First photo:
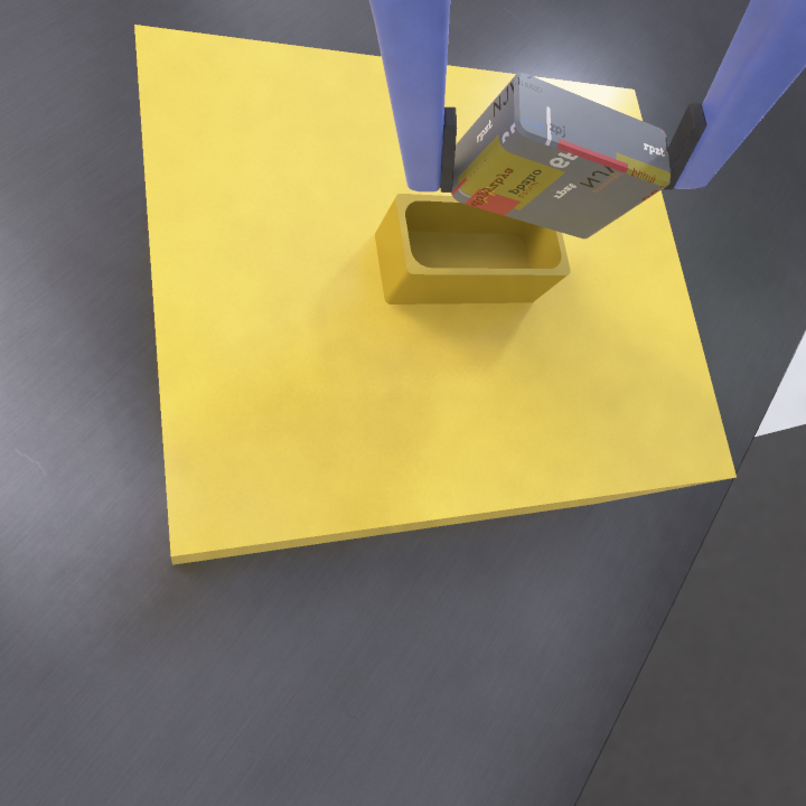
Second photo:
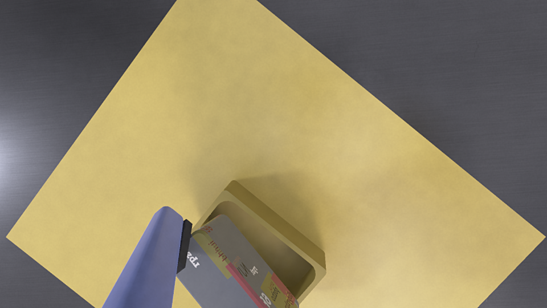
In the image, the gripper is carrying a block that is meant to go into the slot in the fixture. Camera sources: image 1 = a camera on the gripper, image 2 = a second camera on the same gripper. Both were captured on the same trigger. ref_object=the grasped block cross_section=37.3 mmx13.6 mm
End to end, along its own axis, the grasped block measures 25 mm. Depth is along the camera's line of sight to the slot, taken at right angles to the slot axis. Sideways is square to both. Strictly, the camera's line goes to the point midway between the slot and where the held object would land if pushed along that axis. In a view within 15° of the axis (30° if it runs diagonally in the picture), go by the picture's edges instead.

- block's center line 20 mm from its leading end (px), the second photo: [231, 294]

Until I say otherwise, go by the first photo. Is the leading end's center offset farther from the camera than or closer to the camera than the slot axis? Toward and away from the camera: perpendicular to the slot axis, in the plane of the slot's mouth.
farther

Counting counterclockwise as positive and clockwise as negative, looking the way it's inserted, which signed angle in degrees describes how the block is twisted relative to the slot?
-10°

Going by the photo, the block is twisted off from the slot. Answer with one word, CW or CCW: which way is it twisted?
CW
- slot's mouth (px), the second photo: [257, 253]
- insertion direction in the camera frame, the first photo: [-0.32, 0.25, 0.91]
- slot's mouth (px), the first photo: [486, 235]
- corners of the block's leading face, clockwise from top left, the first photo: [451, 148], [584, 192], [586, 239], [451, 199]
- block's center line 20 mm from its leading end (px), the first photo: [581, 144]
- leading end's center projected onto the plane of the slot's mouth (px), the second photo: [252, 253]
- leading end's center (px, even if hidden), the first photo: [522, 195]
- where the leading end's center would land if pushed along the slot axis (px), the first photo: [489, 232]
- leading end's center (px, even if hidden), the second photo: [246, 271]
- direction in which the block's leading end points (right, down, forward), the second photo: [0.13, -0.04, 0.99]

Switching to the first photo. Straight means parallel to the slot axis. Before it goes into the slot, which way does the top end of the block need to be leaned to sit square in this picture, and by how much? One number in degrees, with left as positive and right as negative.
6°

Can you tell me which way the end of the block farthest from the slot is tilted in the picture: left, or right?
Right
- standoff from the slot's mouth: 16.3 mm
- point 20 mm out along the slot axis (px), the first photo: [526, 190]
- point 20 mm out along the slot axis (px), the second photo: [249, 276]
